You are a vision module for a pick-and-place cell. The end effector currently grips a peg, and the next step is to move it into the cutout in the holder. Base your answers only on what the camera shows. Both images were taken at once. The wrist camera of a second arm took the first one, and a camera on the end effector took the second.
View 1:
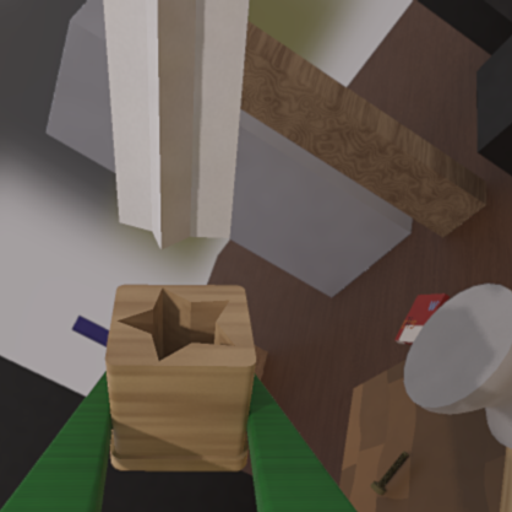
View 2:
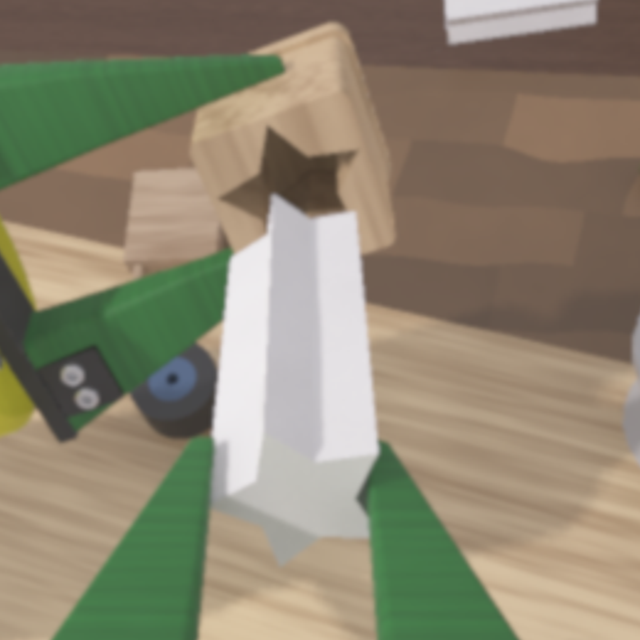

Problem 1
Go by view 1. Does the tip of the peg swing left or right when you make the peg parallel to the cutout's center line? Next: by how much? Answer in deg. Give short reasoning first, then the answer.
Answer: Tip at x=178, y=221
30 mm back along its center line: x=179, y=80
If it were straight, that would be at x=179, y=80
The difference has a component of 0.0 px left
At about 5.04 px/mm, that's 0.0 / 5.04 = 0.0 mm
Its tail end leans asin(0.0 / 30) = 0° that way
Answer: 0°
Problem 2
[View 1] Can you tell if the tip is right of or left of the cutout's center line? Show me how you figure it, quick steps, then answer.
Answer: Tip at x=178, y=221, cutout at x=180, y=321
Gap along the axis ≈ 28.3 mm
Pushed straight in, it lands at x=177, y=318
Its miss has a component of 3.0 px left
Scale that way ≈ 3.66 px/mm
Offset = 3.0 / 3.66 = 0.8 mm
Answer: left
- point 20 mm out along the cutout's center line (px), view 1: x=181, y=256
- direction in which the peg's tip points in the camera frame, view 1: [-0.01, 0.74, 0.67]
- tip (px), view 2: x=300, y=253
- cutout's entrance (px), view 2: x=295, y=195
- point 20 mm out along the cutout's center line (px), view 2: x=295, y=239
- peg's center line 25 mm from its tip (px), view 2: x=300, y=320
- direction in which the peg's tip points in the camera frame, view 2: [0.00, -0.63, 0.78]
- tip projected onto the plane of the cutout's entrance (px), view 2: x=300, y=190
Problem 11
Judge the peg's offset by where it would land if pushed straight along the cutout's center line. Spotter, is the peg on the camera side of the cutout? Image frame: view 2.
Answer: Yes
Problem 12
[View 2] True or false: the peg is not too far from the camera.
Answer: True
